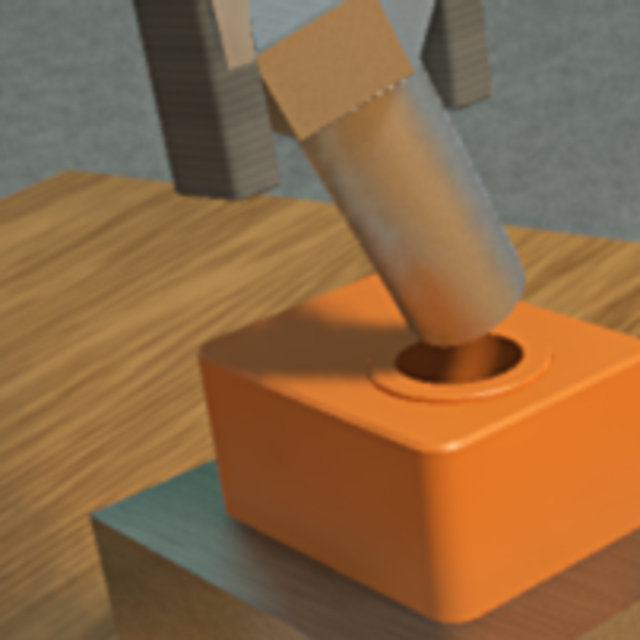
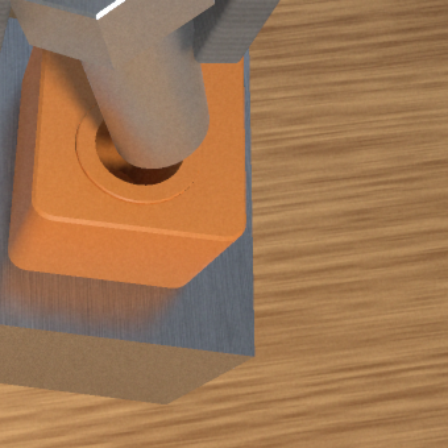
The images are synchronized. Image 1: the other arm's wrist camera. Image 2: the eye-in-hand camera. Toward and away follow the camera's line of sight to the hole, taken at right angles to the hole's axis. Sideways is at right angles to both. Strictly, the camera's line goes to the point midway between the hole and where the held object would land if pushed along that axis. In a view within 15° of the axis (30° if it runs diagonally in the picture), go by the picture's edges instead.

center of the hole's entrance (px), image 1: (459, 357)
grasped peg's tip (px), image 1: (465, 296)
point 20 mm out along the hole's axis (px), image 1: (450, 247)
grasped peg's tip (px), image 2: (159, 127)
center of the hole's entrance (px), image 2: (139, 145)
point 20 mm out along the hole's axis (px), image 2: (169, 99)
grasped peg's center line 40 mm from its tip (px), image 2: (131, 26)
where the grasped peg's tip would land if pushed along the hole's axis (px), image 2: (143, 152)
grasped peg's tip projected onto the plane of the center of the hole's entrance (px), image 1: (470, 358)
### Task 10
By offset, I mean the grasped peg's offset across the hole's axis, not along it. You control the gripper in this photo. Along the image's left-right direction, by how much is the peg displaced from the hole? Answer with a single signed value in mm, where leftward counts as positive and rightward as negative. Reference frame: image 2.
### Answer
-1.7 mm
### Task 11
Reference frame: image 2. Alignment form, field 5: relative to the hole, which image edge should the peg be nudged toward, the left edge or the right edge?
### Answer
Left edge
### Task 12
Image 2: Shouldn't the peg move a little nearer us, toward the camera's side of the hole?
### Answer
No
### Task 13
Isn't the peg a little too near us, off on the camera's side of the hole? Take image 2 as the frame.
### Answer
Yes
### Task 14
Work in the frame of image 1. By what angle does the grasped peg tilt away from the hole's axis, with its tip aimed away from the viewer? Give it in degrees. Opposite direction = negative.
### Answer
22
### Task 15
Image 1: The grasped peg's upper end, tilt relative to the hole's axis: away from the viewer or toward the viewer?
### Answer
toward
